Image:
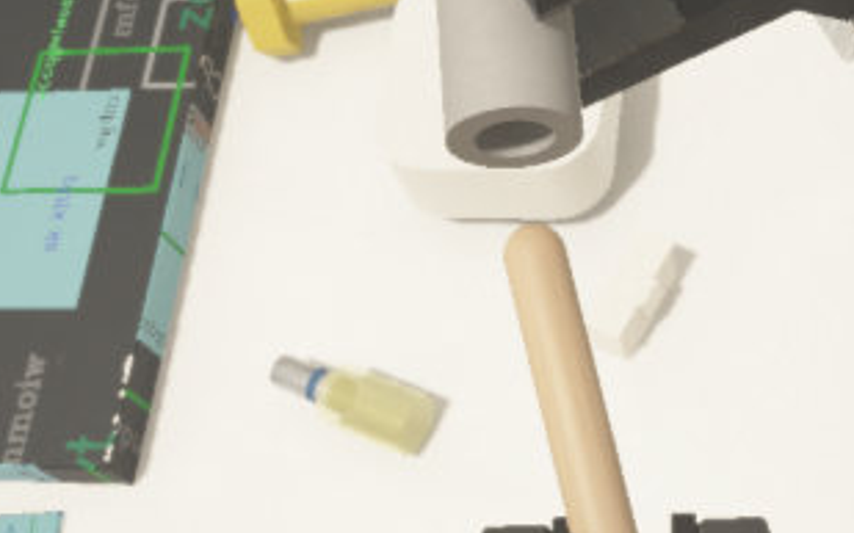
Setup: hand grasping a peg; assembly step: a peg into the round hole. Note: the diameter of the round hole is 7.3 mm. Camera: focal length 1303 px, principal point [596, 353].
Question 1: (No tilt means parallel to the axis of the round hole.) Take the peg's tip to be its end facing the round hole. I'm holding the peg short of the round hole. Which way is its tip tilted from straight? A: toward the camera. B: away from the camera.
A
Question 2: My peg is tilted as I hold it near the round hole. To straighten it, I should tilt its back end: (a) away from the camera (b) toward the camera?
b
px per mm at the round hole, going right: 11.2
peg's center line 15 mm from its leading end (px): [571, 401]
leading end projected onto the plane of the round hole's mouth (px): [517, 103]
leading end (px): [527, 225]
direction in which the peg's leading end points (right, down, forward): [-0.24, -0.96, 0.14]
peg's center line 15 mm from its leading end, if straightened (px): [542, 401]
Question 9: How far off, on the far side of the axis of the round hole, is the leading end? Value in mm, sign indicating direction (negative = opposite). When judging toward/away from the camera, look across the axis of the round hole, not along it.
-6.7
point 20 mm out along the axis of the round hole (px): [531, 352]
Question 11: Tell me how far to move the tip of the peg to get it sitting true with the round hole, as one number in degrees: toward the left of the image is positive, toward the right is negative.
-9°
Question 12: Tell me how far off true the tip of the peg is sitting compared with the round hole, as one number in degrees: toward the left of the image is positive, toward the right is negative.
9°
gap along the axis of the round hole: 11.1 mm
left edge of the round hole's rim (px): [474, 142]
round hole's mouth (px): [514, 139]
